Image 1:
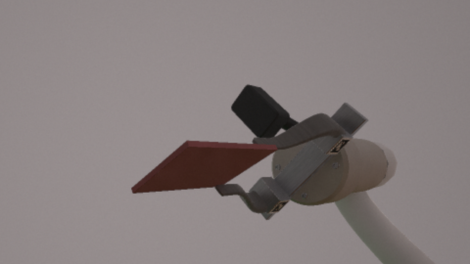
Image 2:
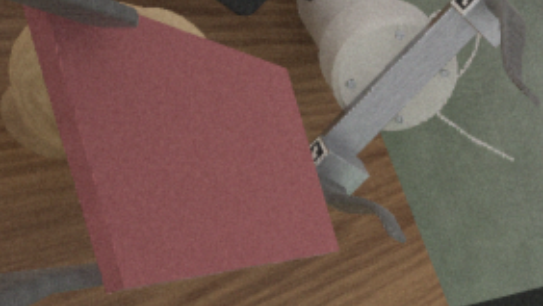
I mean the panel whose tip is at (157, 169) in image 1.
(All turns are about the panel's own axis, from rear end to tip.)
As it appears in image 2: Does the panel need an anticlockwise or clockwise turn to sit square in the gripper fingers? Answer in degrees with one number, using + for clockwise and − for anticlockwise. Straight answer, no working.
16.2
